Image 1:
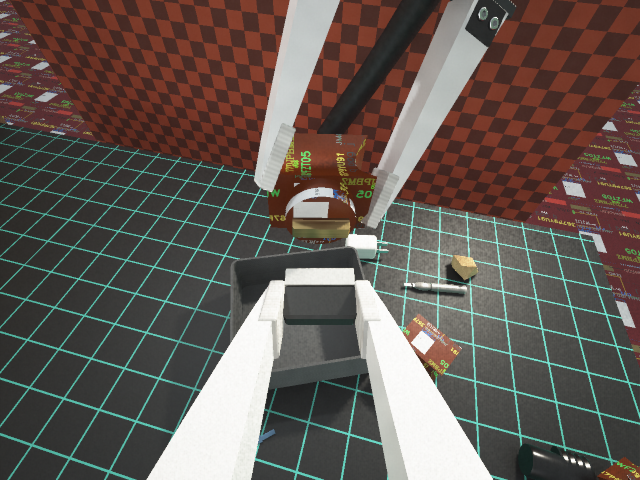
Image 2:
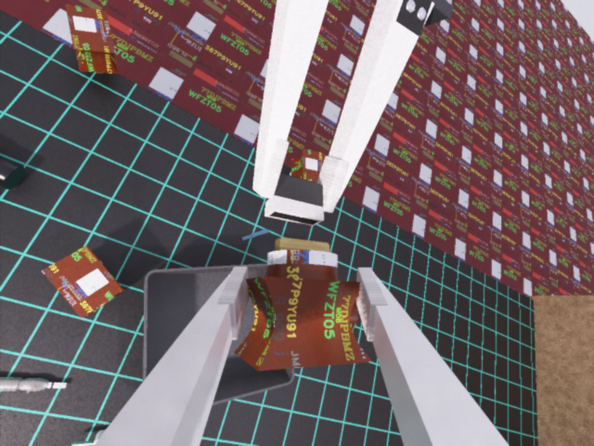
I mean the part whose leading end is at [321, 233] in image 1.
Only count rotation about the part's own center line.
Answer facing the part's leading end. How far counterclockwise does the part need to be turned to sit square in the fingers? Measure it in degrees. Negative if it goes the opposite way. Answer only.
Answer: -26

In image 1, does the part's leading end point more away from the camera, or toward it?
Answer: toward
